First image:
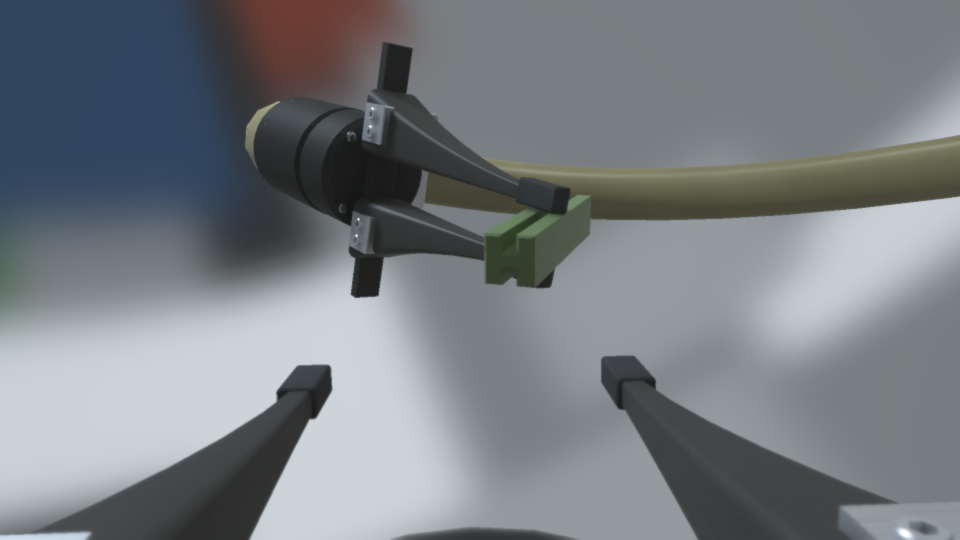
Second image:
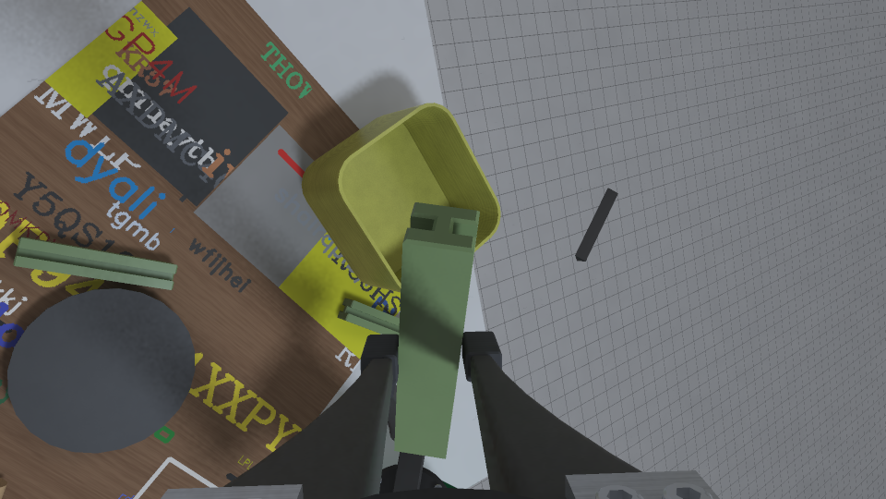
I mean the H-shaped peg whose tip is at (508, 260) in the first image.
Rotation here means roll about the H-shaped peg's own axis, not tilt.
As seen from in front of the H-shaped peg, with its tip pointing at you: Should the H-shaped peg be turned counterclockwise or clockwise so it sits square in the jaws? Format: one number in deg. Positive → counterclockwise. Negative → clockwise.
-10
